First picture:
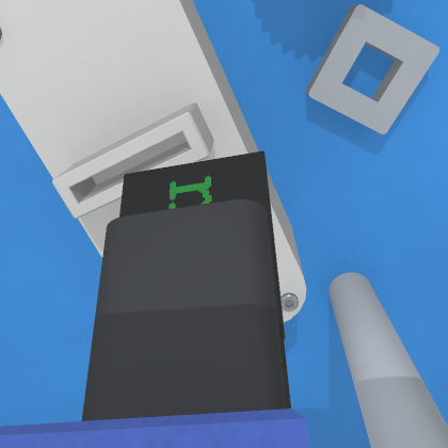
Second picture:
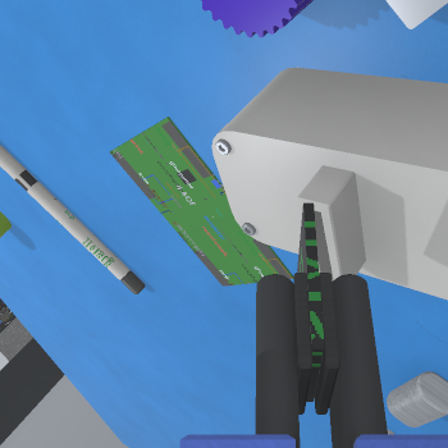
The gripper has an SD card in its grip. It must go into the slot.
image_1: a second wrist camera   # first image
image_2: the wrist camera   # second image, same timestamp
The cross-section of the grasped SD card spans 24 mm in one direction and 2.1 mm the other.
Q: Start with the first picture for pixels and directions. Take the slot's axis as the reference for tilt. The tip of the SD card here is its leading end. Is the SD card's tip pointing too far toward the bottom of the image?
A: No

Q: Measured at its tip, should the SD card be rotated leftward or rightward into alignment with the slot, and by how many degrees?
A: Rightward, 5°

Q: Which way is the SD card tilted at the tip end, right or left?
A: Left

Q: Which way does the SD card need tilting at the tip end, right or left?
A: Right

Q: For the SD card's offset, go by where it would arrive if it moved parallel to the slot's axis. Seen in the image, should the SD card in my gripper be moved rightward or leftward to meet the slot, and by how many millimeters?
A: Leftward, 13.6 mm

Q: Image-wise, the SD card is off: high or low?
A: High

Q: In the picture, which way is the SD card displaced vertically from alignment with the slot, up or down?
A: Up

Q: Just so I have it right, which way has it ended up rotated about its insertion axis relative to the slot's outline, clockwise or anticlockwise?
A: Clockwise
